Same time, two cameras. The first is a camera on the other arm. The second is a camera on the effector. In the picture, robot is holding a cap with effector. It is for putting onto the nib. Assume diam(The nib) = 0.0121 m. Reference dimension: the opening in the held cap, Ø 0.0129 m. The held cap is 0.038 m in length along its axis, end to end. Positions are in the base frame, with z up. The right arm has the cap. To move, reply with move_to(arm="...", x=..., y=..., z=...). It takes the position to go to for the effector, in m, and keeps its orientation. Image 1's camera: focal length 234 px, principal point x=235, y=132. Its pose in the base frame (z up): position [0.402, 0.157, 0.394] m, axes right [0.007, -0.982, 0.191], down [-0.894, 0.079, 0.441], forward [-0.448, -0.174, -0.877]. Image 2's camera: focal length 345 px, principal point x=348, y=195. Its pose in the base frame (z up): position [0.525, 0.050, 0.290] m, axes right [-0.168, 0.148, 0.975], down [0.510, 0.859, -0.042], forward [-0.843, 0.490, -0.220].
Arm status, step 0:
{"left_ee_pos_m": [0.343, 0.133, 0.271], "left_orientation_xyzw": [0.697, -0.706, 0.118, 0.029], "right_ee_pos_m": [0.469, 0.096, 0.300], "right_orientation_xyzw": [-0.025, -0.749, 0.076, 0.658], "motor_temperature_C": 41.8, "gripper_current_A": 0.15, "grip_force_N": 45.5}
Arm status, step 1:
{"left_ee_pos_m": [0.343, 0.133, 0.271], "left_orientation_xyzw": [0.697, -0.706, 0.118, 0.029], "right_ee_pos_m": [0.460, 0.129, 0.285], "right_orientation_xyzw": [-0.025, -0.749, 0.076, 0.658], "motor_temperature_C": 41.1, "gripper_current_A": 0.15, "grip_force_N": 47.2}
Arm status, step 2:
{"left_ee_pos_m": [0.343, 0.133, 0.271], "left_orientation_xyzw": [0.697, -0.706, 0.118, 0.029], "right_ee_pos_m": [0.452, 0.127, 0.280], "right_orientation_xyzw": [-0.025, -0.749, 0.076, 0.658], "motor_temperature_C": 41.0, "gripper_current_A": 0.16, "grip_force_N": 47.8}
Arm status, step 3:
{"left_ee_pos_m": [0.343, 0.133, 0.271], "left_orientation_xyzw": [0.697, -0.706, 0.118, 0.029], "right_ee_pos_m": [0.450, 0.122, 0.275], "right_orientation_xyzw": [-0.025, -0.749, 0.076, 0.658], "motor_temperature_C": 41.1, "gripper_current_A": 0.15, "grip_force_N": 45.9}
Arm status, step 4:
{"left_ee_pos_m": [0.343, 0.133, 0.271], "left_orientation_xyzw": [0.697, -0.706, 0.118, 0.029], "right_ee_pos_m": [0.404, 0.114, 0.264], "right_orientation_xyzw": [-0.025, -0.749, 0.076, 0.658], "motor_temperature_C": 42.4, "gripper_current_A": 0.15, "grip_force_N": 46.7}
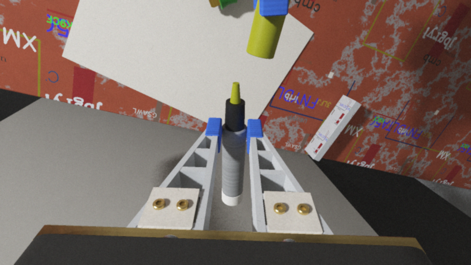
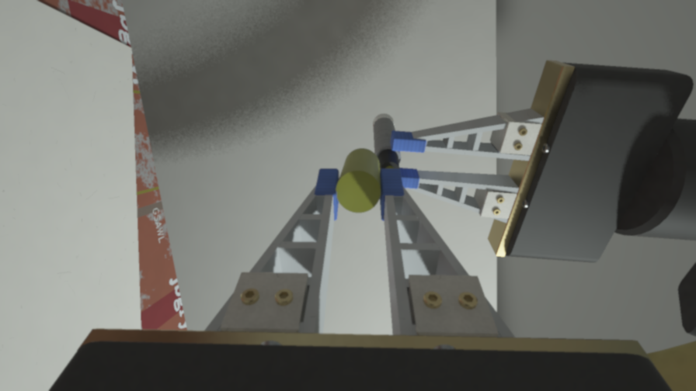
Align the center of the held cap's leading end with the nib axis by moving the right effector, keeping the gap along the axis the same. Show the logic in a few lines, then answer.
Now at [0.404, 0.114, 0.264]
Move by [-0.002, 0.016, 0.012]
x: 0.404 - 0.002 = 0.402
y: 0.114 + 0.016 = 0.130
z: 0.264 + 0.012 = 0.276
=> move_to(arm="right", x=0.402, y=0.130, z=0.276)
